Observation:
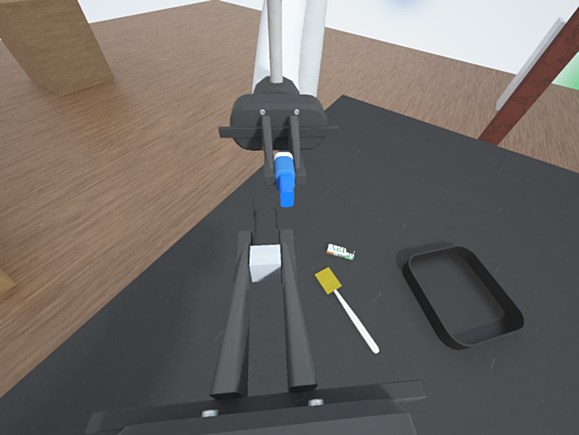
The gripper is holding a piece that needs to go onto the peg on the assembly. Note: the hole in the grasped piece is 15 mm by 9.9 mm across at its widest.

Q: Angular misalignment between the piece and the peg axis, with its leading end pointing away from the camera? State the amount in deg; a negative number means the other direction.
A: -2
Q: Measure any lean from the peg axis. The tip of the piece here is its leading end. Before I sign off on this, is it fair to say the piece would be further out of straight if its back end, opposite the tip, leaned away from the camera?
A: Yes
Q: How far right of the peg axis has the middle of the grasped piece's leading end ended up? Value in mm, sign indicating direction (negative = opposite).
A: -16
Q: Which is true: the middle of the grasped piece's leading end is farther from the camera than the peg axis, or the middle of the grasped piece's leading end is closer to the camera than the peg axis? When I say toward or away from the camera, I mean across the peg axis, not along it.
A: Closer
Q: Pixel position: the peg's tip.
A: (287, 199)
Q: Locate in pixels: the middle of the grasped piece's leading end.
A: (265, 205)
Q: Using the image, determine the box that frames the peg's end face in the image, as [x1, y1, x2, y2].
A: [280, 191, 294, 207]
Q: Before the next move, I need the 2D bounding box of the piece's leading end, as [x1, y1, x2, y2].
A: [253, 194, 276, 215]
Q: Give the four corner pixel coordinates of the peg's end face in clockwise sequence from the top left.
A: (280, 192), (294, 191), (293, 206), (280, 207)
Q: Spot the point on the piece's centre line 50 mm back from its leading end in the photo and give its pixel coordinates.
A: (266, 267)
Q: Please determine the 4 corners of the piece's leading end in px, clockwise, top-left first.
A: (253, 195), (276, 194), (276, 215), (255, 215)
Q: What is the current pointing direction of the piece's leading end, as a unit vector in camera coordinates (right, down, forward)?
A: [-0.08, -0.72, 0.68]
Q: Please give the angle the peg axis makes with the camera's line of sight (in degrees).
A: 41°
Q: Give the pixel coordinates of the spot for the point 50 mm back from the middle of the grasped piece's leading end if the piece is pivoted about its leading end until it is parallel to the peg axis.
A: (266, 265)
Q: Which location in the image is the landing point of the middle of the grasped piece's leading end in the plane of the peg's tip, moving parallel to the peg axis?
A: (265, 199)
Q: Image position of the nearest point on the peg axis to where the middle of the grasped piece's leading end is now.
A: (287, 205)
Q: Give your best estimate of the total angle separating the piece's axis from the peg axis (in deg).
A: 2°
